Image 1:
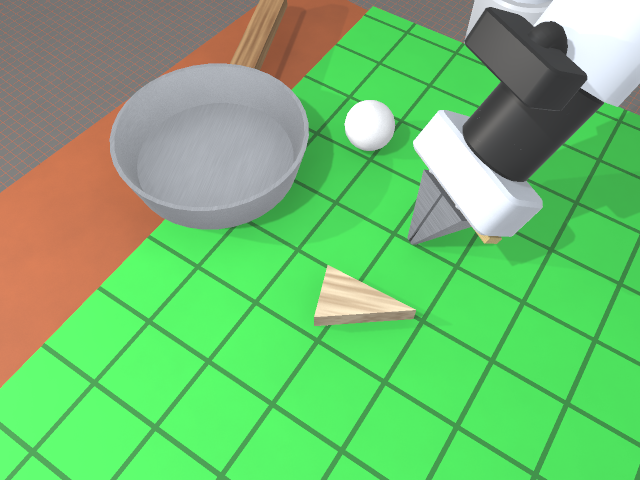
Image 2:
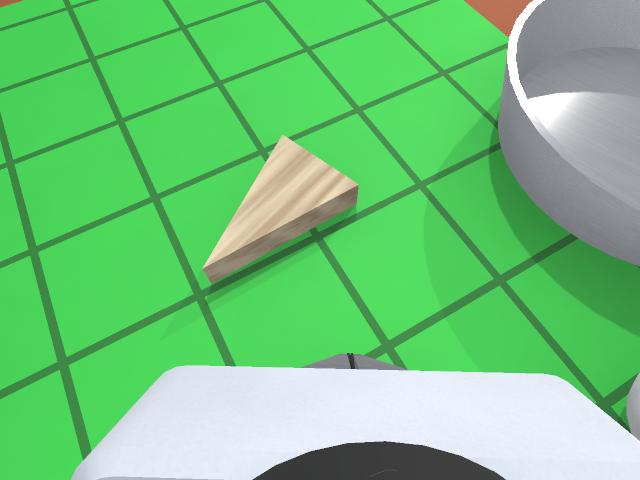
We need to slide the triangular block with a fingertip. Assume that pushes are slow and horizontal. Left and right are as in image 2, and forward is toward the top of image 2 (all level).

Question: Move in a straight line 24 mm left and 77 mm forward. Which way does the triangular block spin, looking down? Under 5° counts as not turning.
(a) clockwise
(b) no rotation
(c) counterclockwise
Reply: c
